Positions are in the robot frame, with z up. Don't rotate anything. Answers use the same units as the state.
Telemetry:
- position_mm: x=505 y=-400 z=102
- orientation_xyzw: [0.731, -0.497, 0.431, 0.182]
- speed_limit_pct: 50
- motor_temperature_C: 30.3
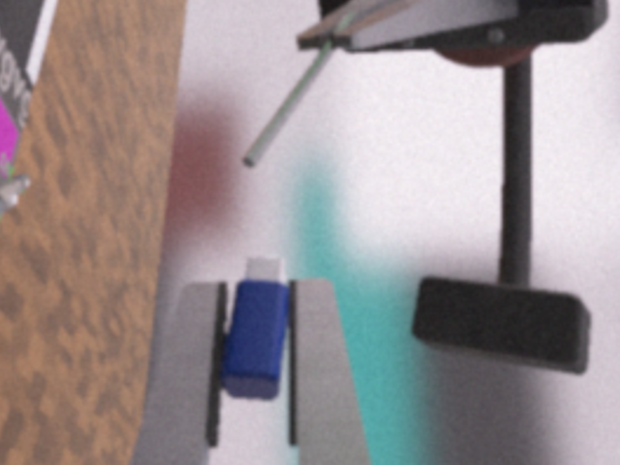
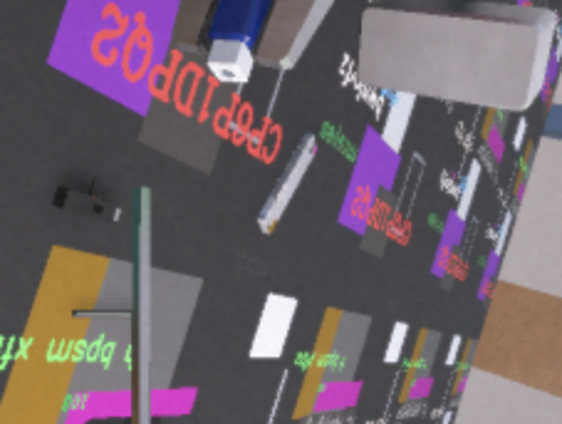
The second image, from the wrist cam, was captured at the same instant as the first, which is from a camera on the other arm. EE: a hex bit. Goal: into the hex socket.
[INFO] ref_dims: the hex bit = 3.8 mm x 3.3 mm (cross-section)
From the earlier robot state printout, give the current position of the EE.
x=505 y=-400 z=102

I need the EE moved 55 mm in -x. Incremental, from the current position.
x=-55 y=0 z=0
